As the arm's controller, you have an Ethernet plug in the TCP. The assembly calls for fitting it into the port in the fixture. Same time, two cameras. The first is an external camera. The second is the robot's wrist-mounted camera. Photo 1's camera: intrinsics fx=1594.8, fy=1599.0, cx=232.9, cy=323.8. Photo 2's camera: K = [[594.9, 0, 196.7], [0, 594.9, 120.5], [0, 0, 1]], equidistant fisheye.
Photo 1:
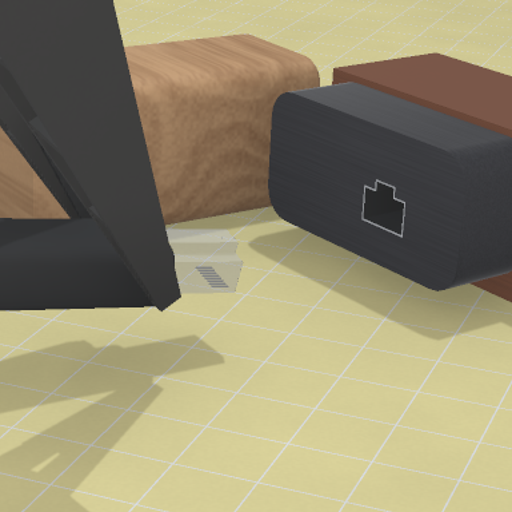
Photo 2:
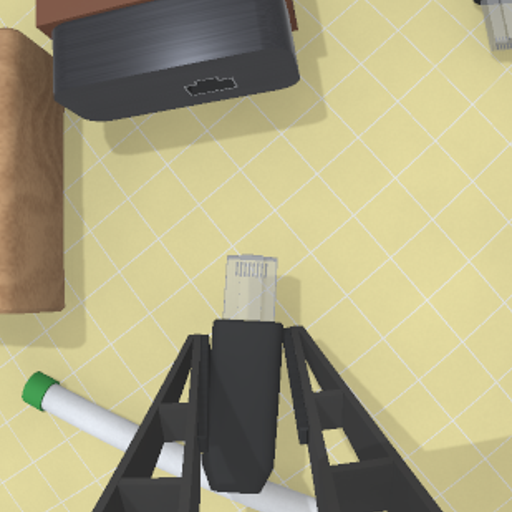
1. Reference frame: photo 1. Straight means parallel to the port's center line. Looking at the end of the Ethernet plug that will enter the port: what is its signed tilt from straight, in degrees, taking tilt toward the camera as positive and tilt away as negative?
5°
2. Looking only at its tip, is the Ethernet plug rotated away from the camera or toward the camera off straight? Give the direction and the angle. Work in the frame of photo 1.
Toward the camera, 5°
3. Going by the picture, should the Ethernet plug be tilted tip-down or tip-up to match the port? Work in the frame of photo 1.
tip-up
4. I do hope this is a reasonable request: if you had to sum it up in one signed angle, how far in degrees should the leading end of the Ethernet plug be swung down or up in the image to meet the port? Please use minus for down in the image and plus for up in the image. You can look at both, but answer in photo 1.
+11°
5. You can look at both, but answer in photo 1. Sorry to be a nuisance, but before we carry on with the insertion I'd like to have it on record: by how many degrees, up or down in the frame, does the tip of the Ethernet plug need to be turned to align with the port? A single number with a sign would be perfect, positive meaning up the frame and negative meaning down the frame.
+11°
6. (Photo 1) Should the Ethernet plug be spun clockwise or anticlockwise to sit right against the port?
anticlockwise
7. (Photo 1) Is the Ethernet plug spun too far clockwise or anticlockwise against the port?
clockwise
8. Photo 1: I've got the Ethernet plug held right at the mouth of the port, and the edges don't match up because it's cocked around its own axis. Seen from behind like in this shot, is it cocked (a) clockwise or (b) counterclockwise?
a
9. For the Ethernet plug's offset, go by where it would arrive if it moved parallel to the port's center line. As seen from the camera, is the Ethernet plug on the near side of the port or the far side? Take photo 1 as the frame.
near
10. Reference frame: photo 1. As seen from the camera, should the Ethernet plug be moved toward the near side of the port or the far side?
far
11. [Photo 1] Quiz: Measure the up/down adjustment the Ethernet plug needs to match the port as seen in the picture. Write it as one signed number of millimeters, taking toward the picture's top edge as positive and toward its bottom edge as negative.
+2.9 mm
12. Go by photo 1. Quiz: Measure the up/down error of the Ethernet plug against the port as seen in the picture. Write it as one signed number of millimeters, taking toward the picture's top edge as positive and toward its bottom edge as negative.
-2.9 mm
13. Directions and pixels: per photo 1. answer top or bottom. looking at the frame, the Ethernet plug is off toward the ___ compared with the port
bottom
